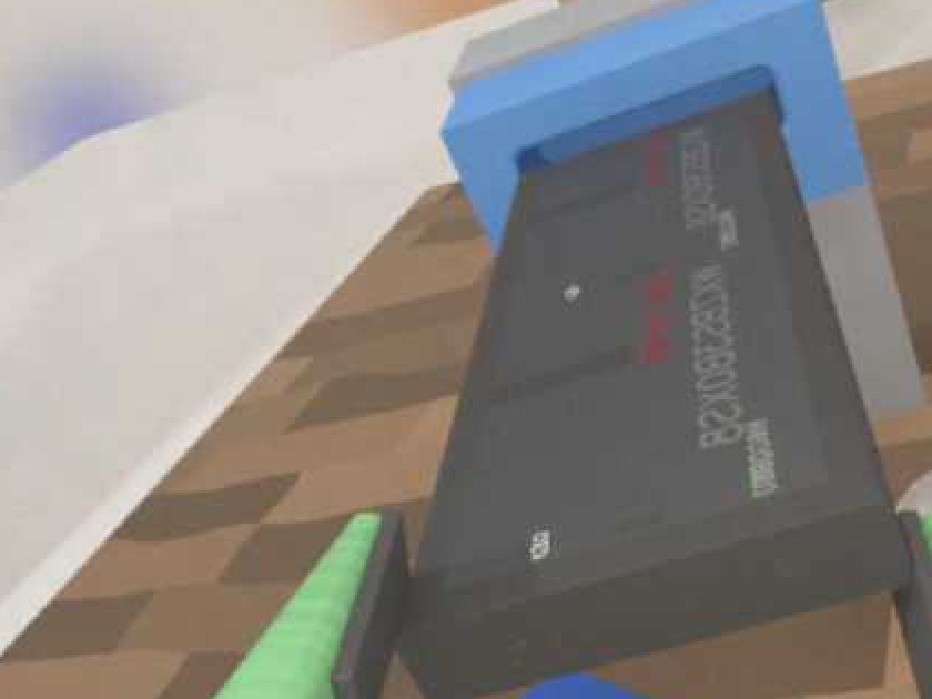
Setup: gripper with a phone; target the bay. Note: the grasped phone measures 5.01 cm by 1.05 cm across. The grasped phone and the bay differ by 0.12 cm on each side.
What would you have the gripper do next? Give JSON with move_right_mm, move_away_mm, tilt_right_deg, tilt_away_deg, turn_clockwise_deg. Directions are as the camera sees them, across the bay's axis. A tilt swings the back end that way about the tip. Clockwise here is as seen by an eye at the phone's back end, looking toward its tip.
{"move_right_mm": 0.0, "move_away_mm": 0.0, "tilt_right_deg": 0, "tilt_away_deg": 0, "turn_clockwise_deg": 0}
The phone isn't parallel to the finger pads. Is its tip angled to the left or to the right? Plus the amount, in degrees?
0°
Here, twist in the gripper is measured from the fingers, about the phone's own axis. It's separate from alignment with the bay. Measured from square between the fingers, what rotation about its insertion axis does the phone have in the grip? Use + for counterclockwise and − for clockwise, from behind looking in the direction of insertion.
19°
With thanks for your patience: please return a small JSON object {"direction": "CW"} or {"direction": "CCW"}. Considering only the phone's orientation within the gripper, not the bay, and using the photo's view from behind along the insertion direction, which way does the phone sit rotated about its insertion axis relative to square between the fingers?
{"direction": "CCW"}
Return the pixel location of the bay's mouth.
(648, 143)
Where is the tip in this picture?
(649, 159)
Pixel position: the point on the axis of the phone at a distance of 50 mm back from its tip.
(648, 269)
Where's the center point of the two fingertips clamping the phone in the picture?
(650, 545)
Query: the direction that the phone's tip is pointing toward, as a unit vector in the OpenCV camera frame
[0.00, -0.53, 0.85]
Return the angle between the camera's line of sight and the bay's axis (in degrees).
18°
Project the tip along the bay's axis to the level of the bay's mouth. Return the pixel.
(649, 143)
